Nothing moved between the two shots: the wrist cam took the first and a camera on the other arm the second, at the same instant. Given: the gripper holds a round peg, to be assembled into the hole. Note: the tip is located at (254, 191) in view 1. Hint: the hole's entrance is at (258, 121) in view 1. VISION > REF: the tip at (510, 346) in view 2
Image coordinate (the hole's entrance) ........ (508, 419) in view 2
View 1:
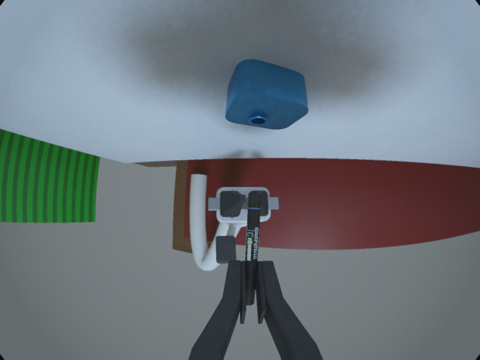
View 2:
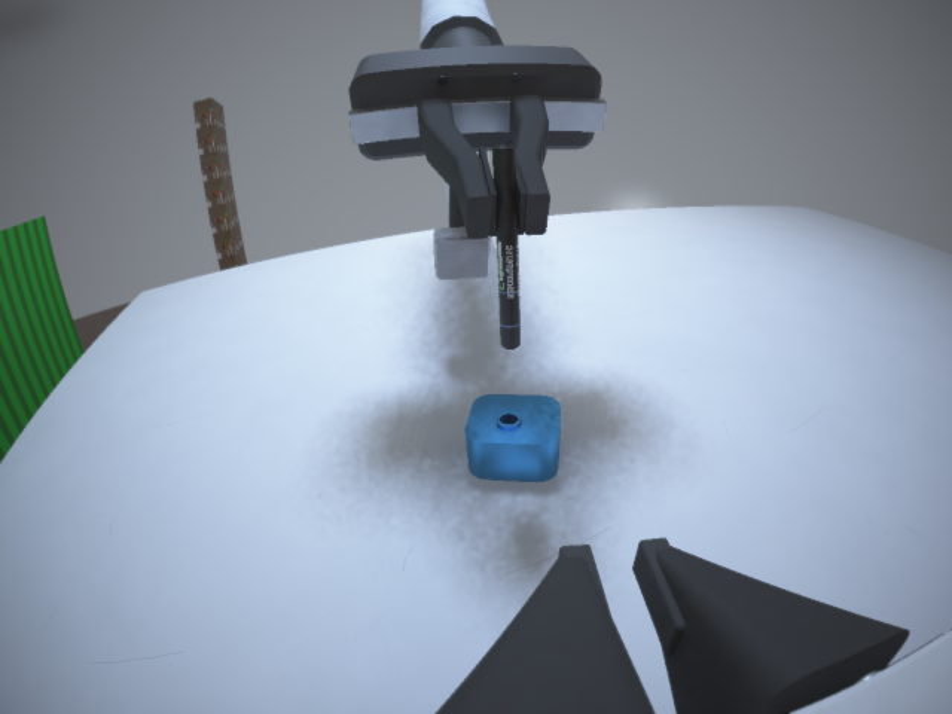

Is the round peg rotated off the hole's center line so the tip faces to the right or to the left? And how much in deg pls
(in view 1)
0°
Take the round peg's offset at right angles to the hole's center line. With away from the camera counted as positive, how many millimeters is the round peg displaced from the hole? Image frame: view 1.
9.9 mm
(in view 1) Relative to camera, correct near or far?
Near
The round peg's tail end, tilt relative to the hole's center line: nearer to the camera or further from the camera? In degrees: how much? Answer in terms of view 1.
0°
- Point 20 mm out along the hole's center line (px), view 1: (257, 153)
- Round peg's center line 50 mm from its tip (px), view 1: (250, 271)
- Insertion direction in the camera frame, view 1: [0.05, -0.99, 0.11]
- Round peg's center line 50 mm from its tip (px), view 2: (506, 215)
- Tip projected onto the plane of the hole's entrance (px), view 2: (512, 432)
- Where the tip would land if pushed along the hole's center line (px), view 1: (256, 127)
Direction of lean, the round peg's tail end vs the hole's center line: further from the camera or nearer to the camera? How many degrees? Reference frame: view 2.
0°
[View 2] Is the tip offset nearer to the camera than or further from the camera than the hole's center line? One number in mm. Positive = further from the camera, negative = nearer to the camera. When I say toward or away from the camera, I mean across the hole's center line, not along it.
-9.8
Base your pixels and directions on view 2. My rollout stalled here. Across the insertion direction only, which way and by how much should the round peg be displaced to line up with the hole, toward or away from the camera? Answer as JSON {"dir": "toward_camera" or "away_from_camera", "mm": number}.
{"dir": "away_from_camera", "mm": 9.8}
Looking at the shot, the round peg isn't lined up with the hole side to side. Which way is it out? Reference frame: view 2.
Right
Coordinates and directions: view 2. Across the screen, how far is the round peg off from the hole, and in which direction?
1.6 mm to the right
